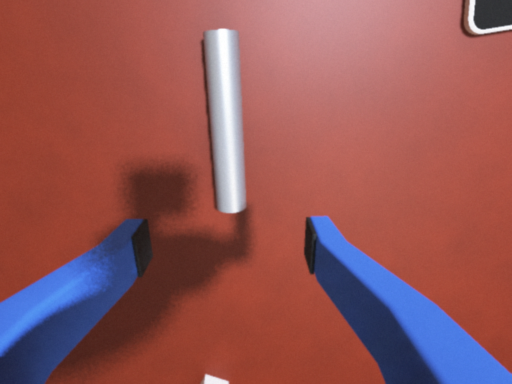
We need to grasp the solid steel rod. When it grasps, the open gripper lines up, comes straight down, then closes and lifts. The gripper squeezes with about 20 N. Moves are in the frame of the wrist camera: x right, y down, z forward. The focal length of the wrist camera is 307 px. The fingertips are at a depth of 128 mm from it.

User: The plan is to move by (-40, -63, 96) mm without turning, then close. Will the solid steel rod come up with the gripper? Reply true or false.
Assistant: false
